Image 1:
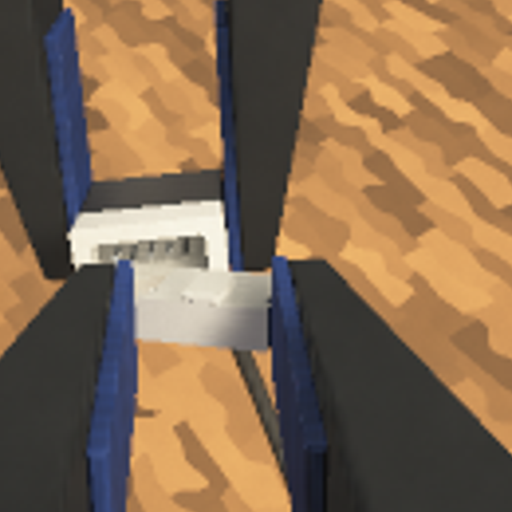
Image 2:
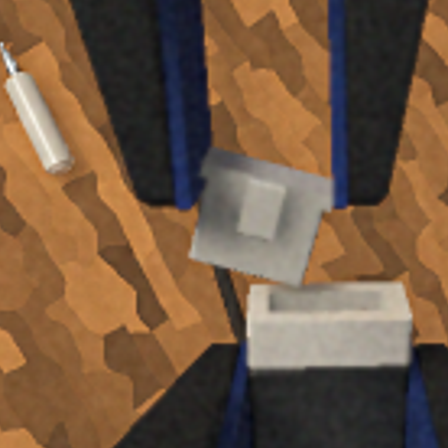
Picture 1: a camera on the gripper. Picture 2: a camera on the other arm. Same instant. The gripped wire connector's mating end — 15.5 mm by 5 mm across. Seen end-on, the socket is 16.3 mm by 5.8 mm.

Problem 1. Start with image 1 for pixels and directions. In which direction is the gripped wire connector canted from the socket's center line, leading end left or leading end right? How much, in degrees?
16° right

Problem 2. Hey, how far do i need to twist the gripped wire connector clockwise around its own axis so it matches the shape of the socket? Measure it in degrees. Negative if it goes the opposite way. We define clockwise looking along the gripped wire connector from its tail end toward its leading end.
-5

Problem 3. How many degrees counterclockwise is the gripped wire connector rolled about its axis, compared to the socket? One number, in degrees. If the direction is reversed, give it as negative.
-5

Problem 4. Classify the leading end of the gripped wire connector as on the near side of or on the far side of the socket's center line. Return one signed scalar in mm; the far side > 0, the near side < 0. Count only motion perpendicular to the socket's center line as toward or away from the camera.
1.6

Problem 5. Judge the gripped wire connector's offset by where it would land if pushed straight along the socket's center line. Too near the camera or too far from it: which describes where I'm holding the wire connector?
Too far from it.

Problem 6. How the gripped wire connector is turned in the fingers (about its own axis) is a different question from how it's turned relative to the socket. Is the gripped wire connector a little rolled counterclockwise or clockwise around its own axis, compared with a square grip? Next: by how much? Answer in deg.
1° clockwise

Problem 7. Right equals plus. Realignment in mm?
-11.4 mm

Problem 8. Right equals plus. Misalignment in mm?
11.4 mm

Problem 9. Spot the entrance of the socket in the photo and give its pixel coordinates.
(149, 259)

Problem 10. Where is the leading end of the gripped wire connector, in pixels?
(229, 287)

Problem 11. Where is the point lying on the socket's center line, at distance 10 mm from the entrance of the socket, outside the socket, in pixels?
(144, 288)

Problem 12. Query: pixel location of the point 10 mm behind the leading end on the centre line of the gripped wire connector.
(209, 312)

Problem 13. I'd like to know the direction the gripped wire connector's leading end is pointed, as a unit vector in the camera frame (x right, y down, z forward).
[0.29, -0.19, 0.94]

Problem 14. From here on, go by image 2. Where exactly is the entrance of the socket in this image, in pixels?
(328, 301)

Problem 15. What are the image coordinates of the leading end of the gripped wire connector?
(247, 265)

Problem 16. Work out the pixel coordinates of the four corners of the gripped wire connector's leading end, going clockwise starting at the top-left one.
(195, 242), (303, 270), (300, 289), (188, 259)

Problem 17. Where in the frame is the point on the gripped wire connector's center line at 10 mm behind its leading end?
(264, 201)

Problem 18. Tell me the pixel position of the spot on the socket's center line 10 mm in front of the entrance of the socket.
(328, 232)

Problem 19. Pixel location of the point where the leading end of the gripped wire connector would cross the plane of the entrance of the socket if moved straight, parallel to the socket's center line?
(248, 290)

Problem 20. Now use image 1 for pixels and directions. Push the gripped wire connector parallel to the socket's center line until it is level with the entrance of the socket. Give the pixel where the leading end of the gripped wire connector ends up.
(229, 277)

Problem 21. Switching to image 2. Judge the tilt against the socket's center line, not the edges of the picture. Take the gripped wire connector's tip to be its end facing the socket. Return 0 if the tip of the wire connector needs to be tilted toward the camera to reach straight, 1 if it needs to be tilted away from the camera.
0

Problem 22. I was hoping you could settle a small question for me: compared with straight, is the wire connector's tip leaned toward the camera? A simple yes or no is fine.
No
